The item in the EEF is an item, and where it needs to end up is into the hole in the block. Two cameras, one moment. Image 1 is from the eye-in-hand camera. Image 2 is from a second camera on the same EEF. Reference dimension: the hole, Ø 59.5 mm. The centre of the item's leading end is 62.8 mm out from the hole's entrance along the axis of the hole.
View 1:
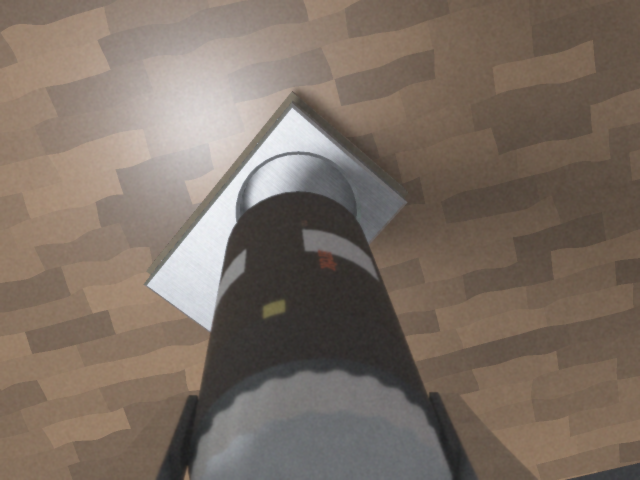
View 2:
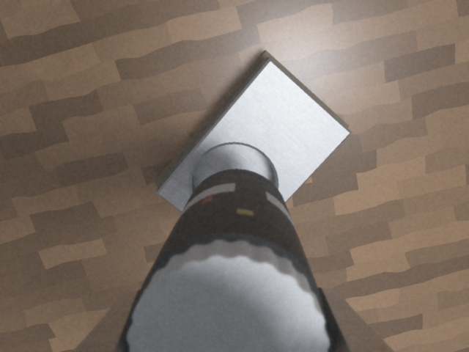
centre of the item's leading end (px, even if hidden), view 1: (297, 257)
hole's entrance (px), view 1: (298, 214)
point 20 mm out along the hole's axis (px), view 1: (298, 224)
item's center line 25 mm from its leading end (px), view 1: (300, 286)
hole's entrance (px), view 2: (233, 186)
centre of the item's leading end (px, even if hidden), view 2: (236, 218)
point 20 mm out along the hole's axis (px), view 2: (234, 195)
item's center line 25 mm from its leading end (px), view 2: (235, 232)
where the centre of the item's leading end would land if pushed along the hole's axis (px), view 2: (233, 183)
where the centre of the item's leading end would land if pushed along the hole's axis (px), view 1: (298, 218)
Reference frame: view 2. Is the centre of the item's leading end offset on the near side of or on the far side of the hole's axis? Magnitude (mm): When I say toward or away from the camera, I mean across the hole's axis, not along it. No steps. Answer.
near side, 2 mm
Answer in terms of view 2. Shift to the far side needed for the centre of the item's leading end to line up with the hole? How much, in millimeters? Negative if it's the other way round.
2
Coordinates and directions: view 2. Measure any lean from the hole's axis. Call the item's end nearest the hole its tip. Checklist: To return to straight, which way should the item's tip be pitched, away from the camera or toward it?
The tip should be pitched 6.6° toward the camera.
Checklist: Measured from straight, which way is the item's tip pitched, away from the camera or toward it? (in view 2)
The tip is pitched 6.6° away from the camera.
